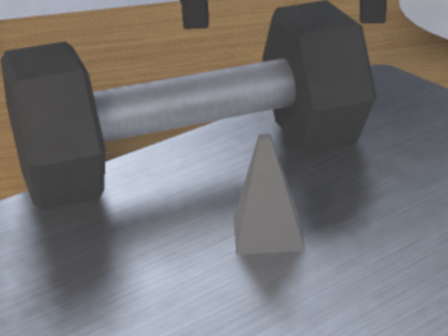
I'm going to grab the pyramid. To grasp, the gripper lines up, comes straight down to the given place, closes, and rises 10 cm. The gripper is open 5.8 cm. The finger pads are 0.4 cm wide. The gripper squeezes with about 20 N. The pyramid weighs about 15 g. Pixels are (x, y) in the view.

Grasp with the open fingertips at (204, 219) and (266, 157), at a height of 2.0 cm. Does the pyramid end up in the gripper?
No
